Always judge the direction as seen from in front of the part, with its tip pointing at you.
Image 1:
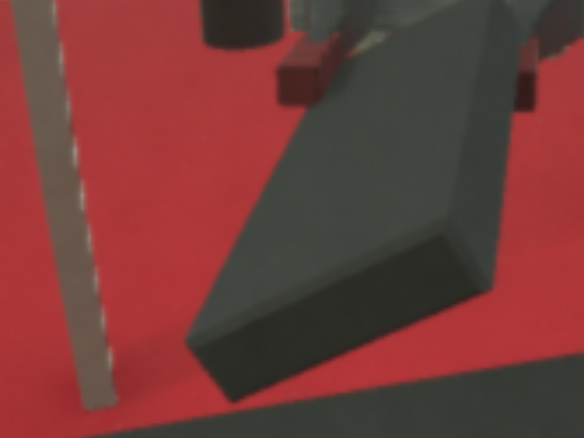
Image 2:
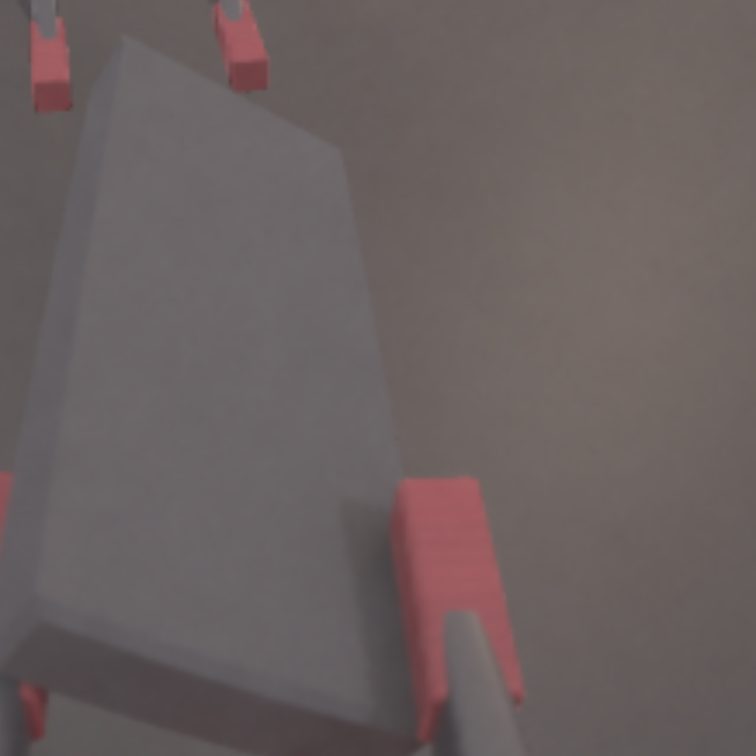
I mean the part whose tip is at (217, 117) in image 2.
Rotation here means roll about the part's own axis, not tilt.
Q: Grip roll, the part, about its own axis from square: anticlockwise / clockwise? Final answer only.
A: anticlockwise
